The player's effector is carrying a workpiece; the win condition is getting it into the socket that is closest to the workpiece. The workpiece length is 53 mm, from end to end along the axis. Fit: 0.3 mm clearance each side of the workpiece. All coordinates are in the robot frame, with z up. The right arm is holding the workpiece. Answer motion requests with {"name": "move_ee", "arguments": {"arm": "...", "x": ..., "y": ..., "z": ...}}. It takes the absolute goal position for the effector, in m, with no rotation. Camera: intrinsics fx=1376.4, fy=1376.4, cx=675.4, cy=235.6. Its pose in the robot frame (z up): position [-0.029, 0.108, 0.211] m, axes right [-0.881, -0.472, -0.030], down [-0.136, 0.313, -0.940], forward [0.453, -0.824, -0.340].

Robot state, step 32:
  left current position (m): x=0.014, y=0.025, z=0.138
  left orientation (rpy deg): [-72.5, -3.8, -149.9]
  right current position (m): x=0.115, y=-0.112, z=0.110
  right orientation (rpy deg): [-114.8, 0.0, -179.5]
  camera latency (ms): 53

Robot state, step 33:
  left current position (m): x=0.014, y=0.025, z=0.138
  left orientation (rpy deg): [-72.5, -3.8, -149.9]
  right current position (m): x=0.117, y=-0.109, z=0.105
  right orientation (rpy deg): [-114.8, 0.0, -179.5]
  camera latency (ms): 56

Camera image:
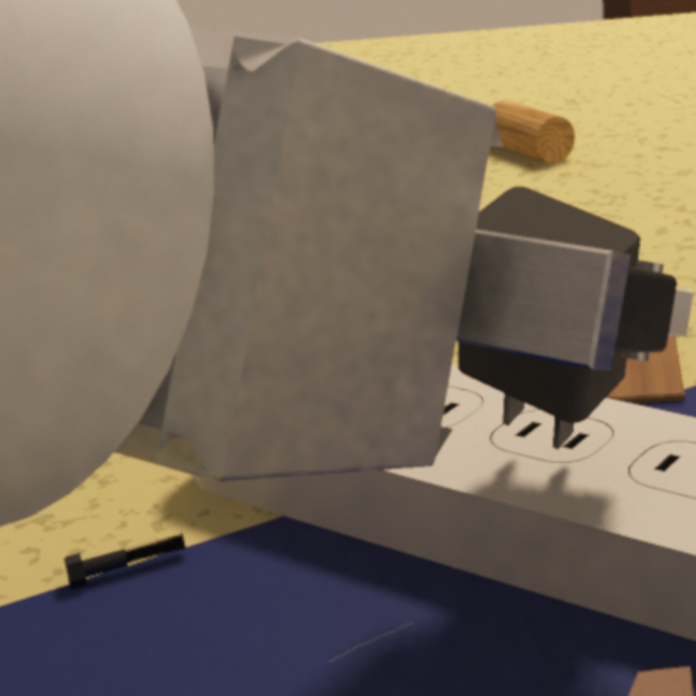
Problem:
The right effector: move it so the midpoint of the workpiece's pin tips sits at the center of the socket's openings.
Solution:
{"name": "move_ee", "arguments": {"arm": "right", "x": 0.120, "y": -0.119, "z": 0.098}}
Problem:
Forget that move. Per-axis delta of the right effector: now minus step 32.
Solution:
x=0.002, y=0.003, z=-0.005
